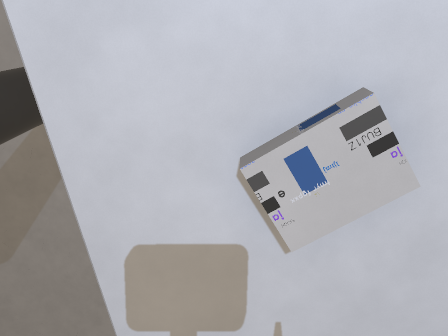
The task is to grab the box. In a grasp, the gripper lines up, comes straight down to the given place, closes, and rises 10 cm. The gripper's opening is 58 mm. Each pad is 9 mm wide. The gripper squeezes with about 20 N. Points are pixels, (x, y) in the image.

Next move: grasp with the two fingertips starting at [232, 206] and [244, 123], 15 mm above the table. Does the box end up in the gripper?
No
